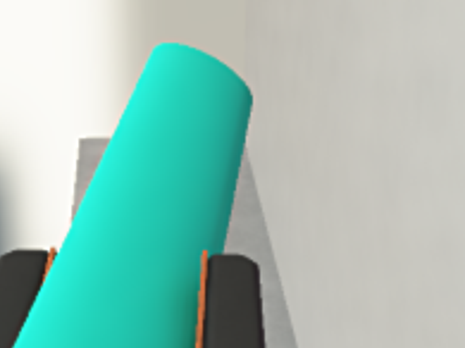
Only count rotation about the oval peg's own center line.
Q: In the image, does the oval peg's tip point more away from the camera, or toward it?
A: away

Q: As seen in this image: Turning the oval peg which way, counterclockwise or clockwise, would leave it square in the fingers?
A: counterclockwise
